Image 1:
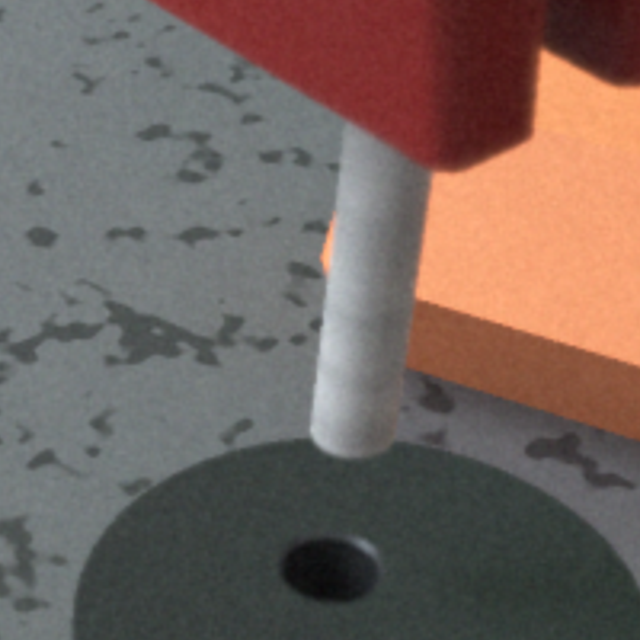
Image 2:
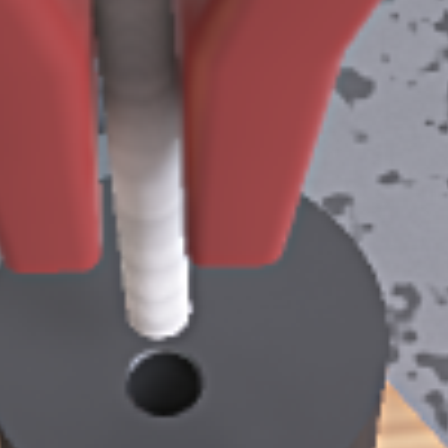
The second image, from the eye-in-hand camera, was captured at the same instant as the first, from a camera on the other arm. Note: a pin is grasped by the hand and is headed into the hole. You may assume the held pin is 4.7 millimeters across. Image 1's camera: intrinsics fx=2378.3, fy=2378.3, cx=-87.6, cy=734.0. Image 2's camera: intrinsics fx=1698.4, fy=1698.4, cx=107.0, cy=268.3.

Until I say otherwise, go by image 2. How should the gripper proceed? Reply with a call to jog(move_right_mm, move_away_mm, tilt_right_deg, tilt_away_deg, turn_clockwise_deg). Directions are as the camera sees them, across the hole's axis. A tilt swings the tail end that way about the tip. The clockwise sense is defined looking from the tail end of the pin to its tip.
jog(0.0, -0.4, 0, 0, 0)
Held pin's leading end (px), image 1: x=352, y=431
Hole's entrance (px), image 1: x=331, y=566
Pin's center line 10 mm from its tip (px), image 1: x=371, y=284
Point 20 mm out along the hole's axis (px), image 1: x=366, y=290
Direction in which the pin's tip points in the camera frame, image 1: [0.03, 0.68, 0.73]
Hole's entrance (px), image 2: x=164, y=381
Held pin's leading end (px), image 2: x=158, y=310
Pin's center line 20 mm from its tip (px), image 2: x=144, y=153
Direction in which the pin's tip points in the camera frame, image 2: [0.07, 0.53, 0.85]
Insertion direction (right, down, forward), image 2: [0.07, 0.53, 0.85]
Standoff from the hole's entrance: 10.6 mm
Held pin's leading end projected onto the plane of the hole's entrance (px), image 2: x=164, y=377
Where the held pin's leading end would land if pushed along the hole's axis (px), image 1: x=334, y=570
